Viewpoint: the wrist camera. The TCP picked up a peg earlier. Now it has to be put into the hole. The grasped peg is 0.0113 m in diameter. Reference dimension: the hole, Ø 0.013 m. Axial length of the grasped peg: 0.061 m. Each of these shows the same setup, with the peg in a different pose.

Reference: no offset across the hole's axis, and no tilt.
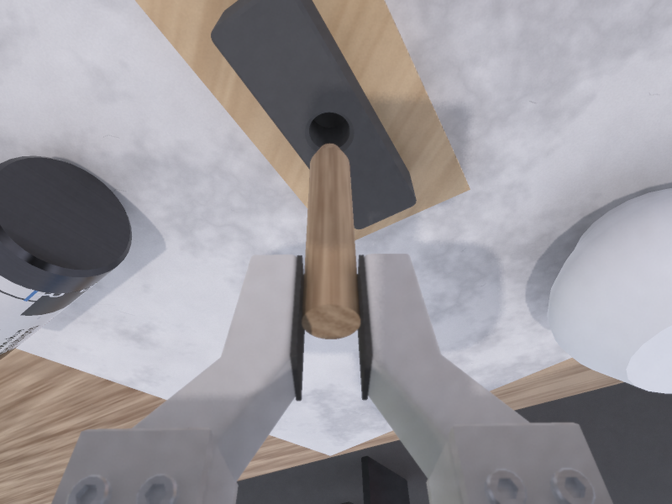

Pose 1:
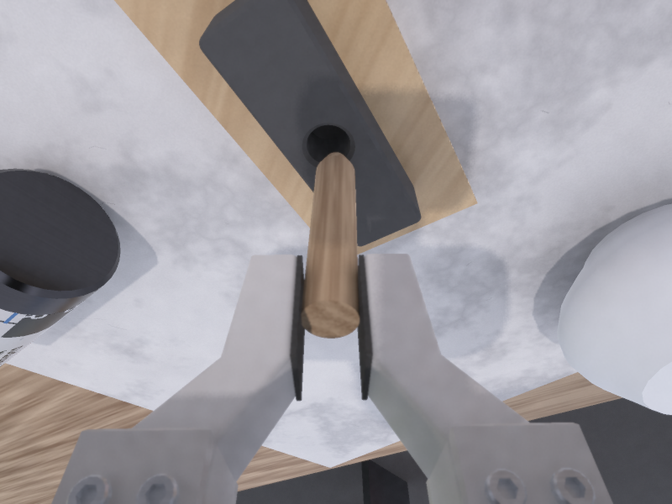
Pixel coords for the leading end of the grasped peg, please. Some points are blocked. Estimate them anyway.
x=335, y=162

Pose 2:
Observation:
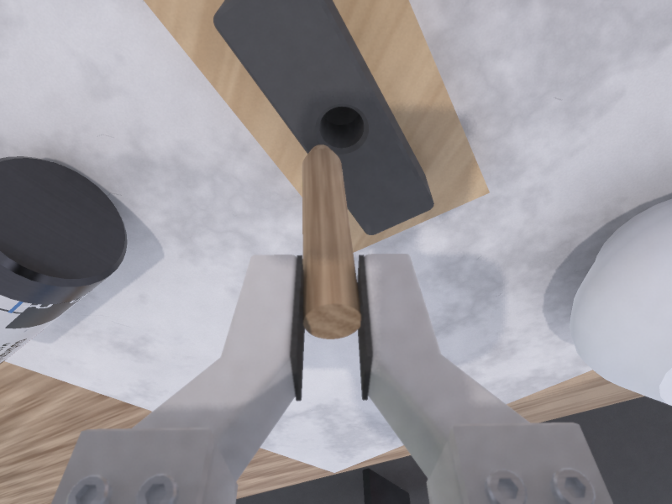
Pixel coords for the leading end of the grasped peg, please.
x=320, y=154

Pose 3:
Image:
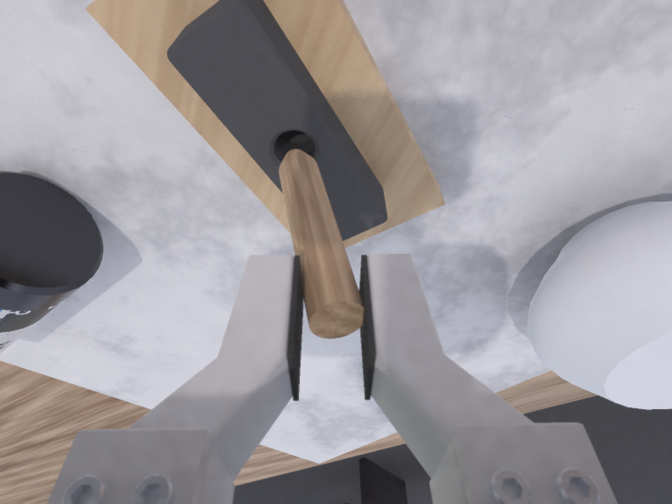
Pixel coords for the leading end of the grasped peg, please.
x=295, y=158

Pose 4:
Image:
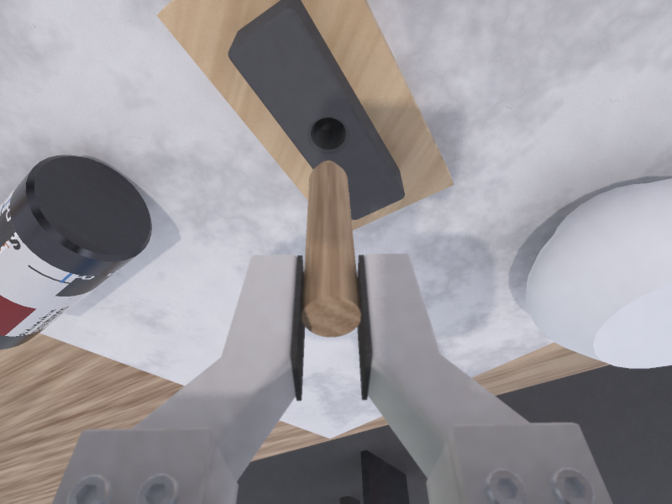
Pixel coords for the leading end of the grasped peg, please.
x=328, y=170

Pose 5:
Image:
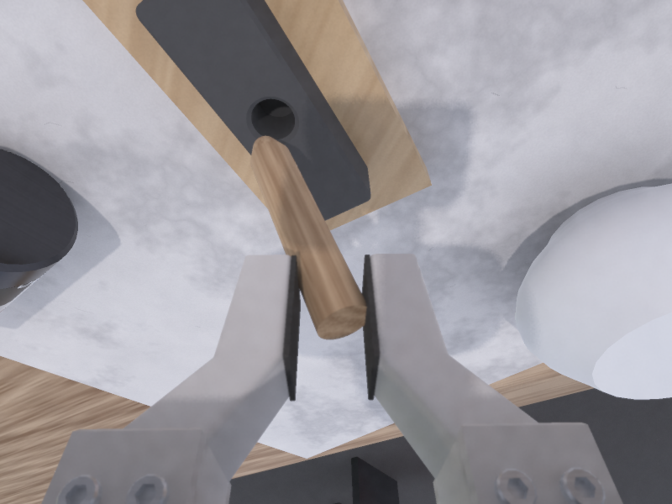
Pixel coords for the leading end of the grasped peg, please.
x=264, y=145

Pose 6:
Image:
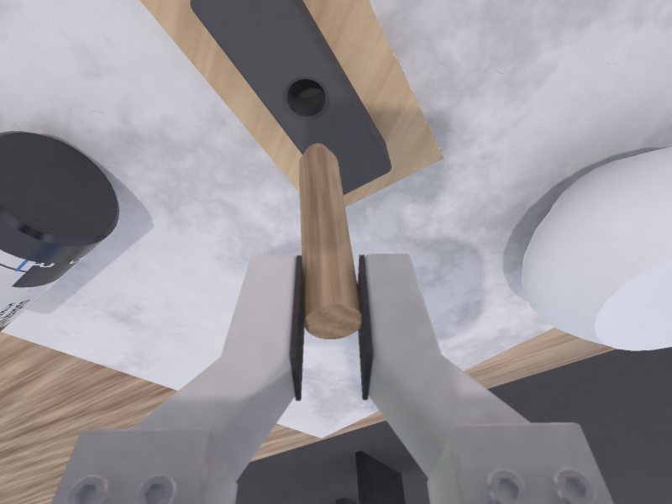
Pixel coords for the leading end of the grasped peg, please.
x=317, y=153

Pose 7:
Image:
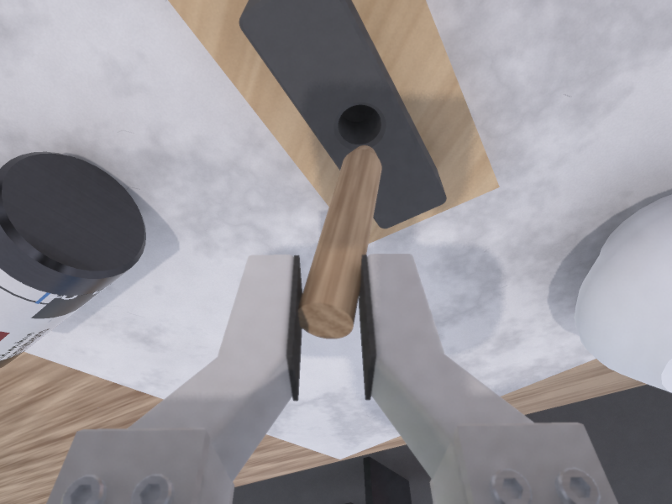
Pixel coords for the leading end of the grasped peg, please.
x=364, y=155
